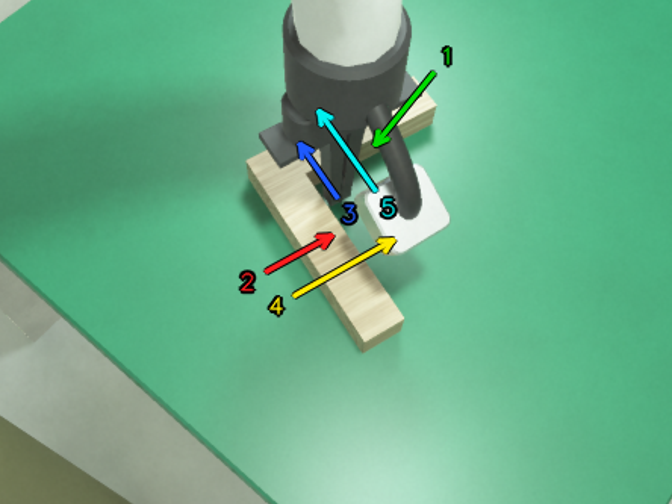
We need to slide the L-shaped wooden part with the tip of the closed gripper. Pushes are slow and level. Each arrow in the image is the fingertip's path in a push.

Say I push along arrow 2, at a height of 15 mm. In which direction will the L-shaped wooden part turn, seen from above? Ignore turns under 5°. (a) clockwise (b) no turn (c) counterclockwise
c
